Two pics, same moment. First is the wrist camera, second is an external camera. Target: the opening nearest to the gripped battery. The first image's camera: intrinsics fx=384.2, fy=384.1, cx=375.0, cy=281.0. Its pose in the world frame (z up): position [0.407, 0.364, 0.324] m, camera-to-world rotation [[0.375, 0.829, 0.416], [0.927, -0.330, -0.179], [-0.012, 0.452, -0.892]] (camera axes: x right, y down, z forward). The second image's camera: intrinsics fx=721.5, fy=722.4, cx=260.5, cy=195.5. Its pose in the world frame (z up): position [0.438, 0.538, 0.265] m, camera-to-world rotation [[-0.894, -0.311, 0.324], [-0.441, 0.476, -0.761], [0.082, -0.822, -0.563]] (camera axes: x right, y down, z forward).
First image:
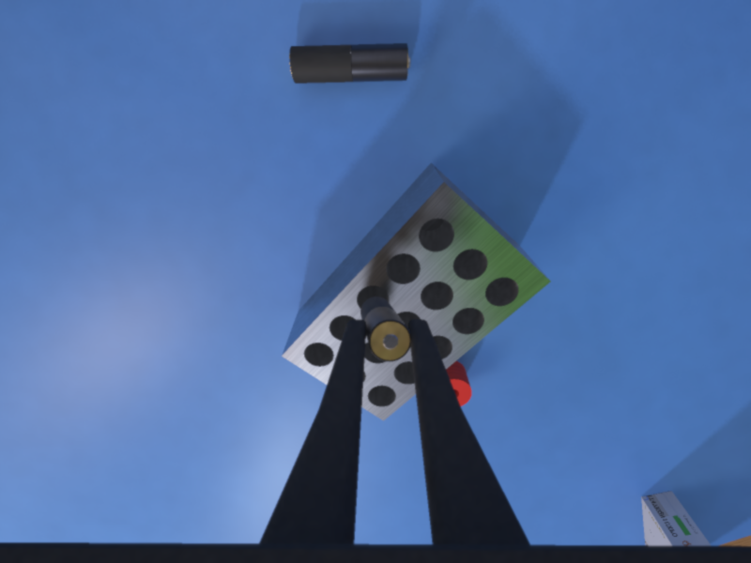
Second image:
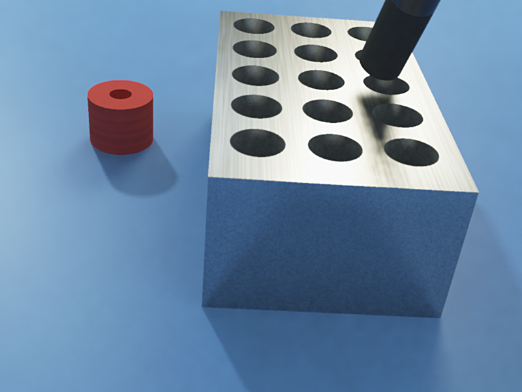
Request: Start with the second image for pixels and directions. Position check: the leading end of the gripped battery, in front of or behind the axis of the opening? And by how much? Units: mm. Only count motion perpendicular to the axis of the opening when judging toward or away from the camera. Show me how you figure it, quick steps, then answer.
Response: The second image: tip at [379, 65], opening at [386, 84]
The first image: tip at [376, 311], opening at [372, 300]
Let g be the gap along the axis, d the offset away from the second image's camera, and s the offset to the right in the second image
s ≈ -3.2 mm
In the second image it looks 5.6 mm out along the axis: 0.91 g + 0.41 d = 5.6
In the first image it looks 1.7 mm across the axis (right is positive): -0.79 d - 0.61 s = 1.7
Solving: g = 6.0 mm, d = 0.3 mm
Final answer: behind, 0.3 mm
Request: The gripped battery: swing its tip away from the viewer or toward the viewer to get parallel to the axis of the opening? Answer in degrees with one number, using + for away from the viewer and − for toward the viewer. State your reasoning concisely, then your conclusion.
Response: If it were straight, the gripped battery would be seen about 67° from end-on
It's seen about 51° from end-on
Its back end leans 67 - 51 = 16° toward the viewer, so its tip points away from the viewer
Final answer: -16
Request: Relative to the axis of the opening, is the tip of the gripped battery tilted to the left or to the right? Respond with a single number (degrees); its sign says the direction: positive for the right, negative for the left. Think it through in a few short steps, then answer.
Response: Tip at [379, 65]
20 mm back along its center line: [404, 16]
If it were straight, that would be at [391, 3]
The difference has a component of 15.1 px to the right
At about 3.39 px/mm, that's 15.1 / 3.39 = 4.5 mm
Its back end leans asin(4.5 / 20) = 13° that way, so its tip points to the left
Final answer: -13
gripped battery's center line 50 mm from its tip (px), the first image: [390, 341]
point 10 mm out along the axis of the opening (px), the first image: [372, 311]
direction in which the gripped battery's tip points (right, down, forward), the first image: [-0.09, -0.11, 0.99]
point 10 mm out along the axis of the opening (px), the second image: [392, 55]
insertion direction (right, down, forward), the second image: [-0.08, 0.82, 0.56]
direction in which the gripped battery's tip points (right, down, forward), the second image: [-0.23, 0.57, 0.79]
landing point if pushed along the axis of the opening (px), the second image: [376, 82]
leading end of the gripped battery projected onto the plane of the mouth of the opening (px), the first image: [376, 305]
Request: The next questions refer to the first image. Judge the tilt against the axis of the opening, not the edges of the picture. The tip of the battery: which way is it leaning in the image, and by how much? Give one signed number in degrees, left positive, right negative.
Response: 5°
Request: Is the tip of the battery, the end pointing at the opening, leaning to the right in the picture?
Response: No
